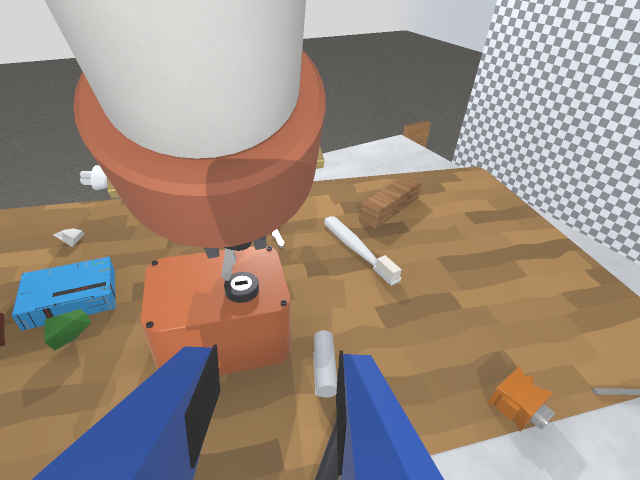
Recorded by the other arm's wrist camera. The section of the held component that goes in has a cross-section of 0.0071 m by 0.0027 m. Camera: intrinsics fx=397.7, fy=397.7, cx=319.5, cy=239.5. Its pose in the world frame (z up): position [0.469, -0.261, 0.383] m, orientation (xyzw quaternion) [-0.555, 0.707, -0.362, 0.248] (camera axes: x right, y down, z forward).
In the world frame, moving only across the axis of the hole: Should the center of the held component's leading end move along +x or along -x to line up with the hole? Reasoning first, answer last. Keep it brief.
Move right ≈ 8.4 mm, along [-0.02, -1.00, 0.00]
Move farther from the camera ≈ -4.8 mm, along [1.00, -0.02, 0.00]
x: 8.4 × -0.02 + -4.8 × 1.0 = -5.0 mm
=> -x
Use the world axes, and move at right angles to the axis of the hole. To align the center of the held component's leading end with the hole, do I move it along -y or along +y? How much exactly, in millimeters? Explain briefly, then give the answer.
Move right ≈ 8.4 mm, along [-0.02, -1.00, 0.00]
Move farther from the camera ≈ -4.8 mm, along [1.00, -0.02, 0.00]
y: 8.4 × -1.0 + -4.8 × -0.02 = -8.3 mm
=> 8.3 mm -y
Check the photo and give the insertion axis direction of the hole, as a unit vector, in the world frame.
[0.00, 0.00, -1.00]
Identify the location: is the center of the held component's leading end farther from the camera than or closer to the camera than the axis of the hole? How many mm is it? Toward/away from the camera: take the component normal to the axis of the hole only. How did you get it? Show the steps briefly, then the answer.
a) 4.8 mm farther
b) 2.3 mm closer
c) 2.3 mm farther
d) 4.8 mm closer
Tip at [226, 278], hole at [241, 283]
Gap along the axis ≈ 0.5 mm
Pushed straight in, it lands at [227, 279]
Its miss has a component of 5.3 px farther from the camera
Scale that way ≈ 1.11 px/mm
Offset = 5.3 / 1.11 = 4.8 mm
=> a
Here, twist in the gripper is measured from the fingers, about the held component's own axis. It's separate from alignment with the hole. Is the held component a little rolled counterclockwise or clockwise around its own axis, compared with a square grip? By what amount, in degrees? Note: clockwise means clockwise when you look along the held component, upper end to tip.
Can't tell exactly from this view: somewhere between 24° clockwise and 6° counterclockwise. A closer look or another angle would help.
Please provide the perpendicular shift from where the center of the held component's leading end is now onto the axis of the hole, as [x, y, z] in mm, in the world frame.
[-5.0, -8.3, 0.0]
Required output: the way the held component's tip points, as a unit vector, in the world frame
[0.14, 0.18, -0.97]
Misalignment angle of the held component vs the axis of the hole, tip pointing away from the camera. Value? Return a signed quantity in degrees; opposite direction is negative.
8
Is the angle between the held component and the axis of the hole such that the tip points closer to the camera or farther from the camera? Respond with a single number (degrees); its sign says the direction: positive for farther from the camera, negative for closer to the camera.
8
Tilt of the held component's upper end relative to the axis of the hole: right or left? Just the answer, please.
right
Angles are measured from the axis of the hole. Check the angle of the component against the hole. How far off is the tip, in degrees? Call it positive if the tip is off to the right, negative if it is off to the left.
-11°
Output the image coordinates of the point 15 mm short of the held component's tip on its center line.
[229, 263]
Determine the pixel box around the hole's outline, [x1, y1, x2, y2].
[234, 280, 248, 285]
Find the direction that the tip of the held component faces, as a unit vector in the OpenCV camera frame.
[-0.26, 0.70, 0.66]
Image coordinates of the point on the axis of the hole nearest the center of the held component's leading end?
[241, 282]
